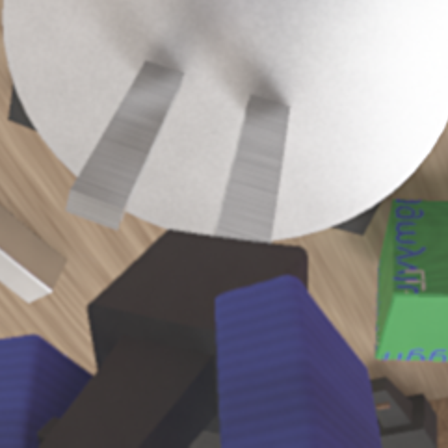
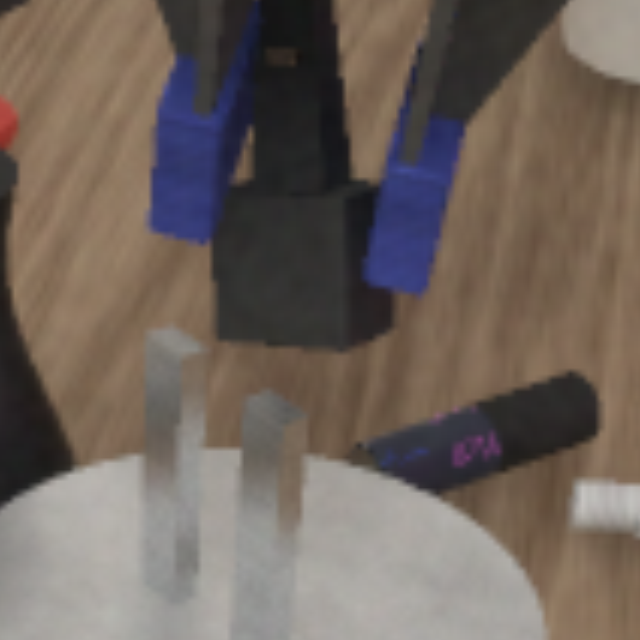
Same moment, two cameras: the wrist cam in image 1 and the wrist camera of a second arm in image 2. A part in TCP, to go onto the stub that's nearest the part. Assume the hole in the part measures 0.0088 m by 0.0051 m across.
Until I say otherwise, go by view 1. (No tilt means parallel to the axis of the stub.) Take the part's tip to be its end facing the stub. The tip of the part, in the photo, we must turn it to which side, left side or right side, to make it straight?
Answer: left
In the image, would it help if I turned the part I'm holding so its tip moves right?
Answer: No
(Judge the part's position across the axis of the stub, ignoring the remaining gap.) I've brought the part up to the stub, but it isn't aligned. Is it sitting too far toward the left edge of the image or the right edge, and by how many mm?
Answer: The right edge, 1 mm
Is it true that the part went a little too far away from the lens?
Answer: No
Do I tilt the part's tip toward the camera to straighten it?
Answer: Yes.
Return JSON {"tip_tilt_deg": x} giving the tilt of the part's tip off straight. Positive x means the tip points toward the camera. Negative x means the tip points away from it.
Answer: {"tip_tilt_deg": -9}
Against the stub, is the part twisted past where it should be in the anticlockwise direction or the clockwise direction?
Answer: anticlockwise
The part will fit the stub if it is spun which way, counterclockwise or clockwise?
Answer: clockwise
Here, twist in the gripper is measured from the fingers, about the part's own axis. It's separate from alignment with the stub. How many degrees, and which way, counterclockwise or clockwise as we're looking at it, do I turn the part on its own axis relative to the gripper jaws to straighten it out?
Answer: 20 degrees counterclockwise
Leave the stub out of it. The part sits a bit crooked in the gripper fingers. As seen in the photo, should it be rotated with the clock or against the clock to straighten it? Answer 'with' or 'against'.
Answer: against
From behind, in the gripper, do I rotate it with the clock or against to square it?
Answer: against
